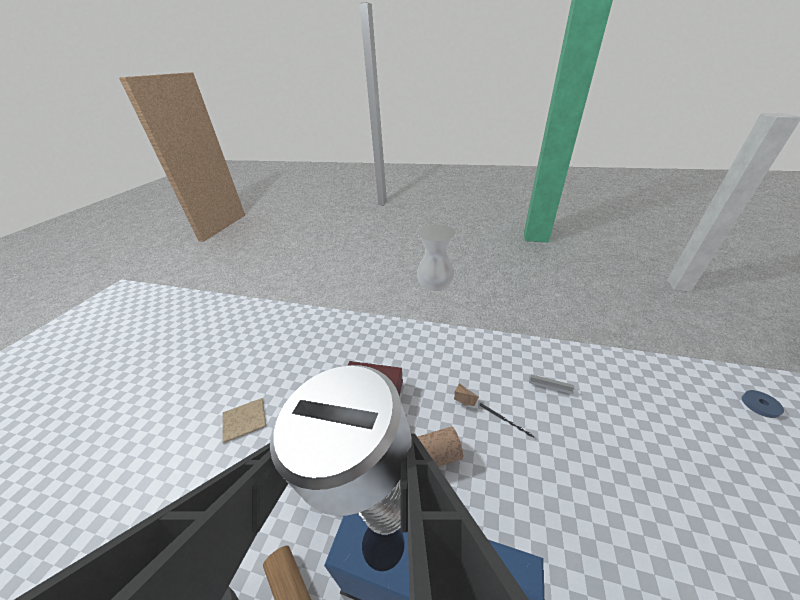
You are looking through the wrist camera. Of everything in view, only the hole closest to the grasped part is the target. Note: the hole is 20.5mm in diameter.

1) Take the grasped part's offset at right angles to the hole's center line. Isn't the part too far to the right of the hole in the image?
Yes

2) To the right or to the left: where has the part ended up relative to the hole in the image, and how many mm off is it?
To the right, 5.1 mm

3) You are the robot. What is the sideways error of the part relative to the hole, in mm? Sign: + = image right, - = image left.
+5.1 mm

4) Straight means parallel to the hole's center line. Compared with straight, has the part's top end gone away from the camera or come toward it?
Away

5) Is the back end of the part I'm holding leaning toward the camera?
No.

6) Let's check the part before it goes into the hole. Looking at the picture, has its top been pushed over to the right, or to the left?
Left

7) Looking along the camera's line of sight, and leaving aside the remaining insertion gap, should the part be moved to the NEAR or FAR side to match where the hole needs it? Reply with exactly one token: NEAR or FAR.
NEAR
